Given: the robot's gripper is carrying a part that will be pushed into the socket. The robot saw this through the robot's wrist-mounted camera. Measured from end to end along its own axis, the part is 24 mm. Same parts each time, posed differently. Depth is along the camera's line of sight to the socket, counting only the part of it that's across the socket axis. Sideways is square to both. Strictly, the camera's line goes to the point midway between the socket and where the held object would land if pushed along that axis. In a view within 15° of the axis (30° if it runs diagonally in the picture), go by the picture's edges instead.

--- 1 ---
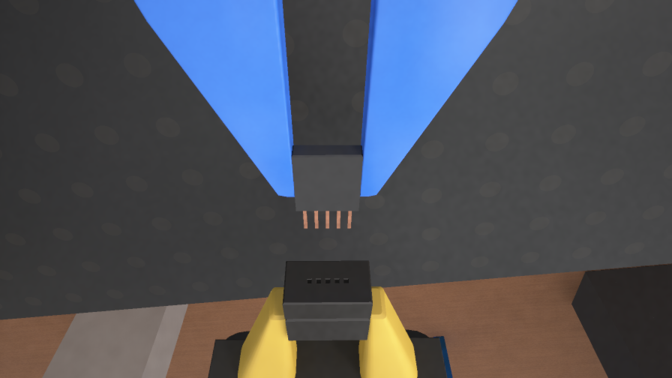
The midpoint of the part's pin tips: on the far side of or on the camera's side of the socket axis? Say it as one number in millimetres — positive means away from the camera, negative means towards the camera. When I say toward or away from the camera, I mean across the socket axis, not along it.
0.0
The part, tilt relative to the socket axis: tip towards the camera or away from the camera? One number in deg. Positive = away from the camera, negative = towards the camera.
0.0
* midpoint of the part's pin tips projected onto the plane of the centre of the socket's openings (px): (327, 280)
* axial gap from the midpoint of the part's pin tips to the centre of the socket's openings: 23.6 mm

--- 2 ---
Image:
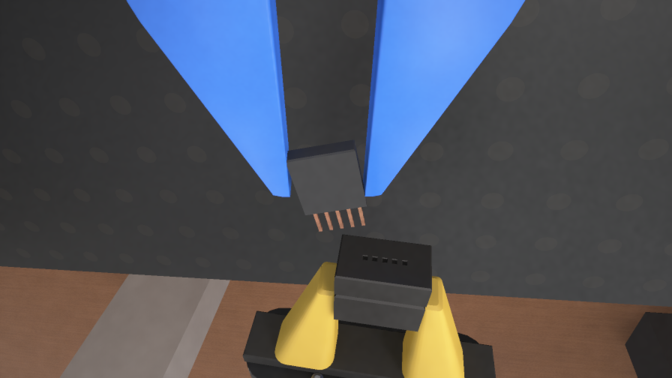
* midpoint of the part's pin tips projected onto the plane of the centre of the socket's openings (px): (340, 258)
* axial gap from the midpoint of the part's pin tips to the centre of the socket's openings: 12.9 mm

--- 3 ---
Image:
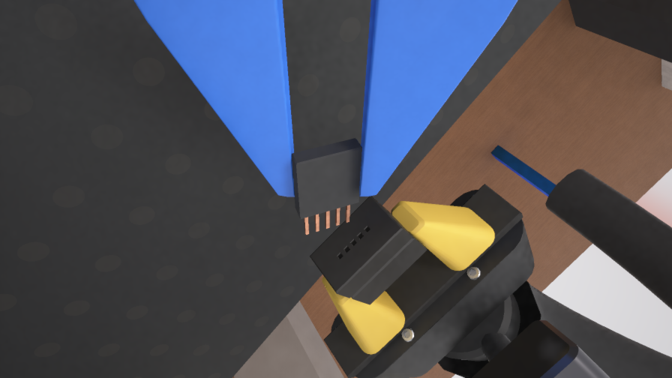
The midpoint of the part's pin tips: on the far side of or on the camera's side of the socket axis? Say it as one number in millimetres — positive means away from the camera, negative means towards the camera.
-0.1
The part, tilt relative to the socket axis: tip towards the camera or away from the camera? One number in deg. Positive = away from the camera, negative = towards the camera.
10.9
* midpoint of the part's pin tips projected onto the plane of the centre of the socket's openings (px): (353, 242)
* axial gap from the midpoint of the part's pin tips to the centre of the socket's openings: 14.6 mm

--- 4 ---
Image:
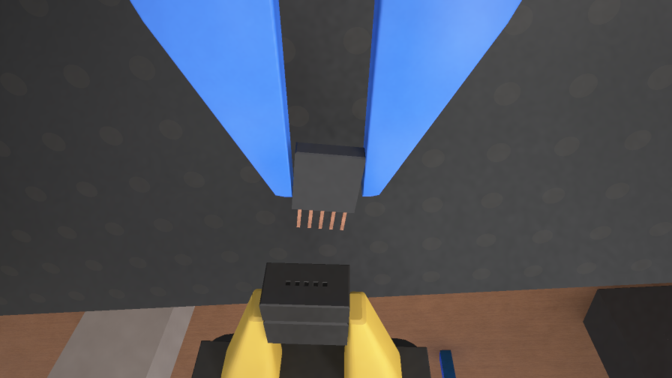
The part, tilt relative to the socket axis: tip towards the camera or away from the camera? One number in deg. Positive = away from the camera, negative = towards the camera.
0.7
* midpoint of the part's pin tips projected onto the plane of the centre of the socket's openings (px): (321, 283)
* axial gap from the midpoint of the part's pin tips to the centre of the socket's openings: 23.8 mm

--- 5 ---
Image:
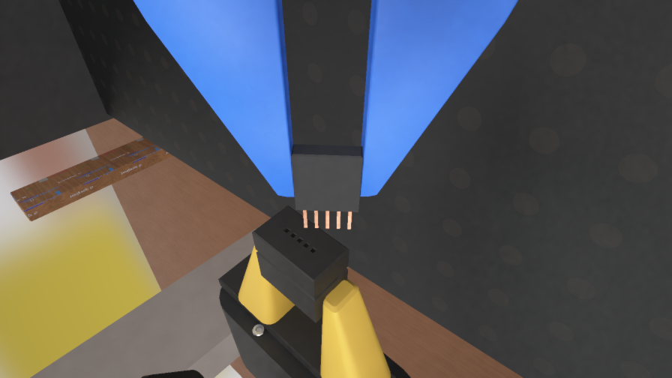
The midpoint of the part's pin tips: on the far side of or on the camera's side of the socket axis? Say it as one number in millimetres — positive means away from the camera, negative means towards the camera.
-8.2
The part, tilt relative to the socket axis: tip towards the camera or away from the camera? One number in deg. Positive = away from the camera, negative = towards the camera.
0.0
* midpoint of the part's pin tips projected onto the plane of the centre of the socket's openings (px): (327, 263)
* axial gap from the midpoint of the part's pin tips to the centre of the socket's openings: 15.1 mm

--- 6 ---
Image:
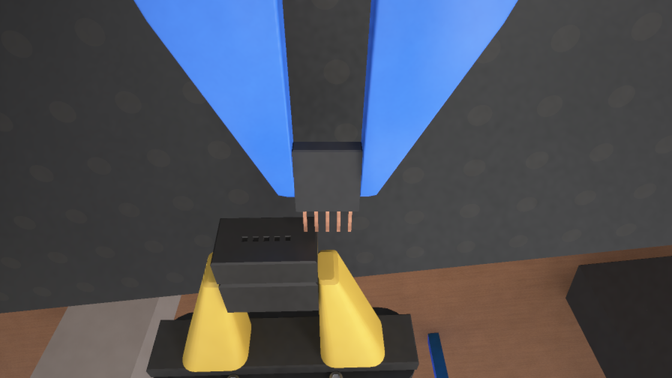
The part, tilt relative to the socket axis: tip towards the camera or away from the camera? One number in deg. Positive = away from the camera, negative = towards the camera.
-5.8
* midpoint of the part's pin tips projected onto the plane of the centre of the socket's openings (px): (327, 237)
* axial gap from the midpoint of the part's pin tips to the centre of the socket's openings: 2.7 mm

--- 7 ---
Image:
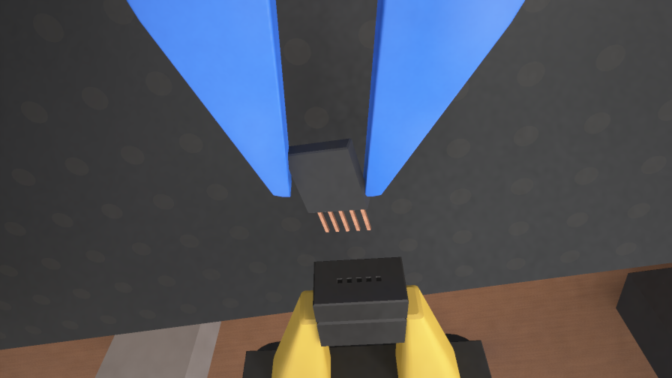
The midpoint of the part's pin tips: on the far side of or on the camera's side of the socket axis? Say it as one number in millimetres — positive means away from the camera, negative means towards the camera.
1.0
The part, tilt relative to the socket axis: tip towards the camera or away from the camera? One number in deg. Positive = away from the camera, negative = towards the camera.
-5.8
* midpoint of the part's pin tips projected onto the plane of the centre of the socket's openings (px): (351, 277)
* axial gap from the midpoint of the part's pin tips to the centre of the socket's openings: 19.0 mm

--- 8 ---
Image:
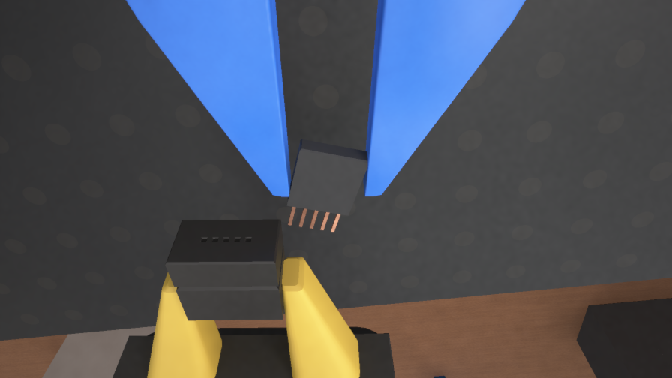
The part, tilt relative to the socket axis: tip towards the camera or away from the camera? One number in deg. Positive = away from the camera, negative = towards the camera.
6.4
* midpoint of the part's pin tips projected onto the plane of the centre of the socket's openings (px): (311, 231)
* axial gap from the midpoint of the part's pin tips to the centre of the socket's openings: 1.4 mm
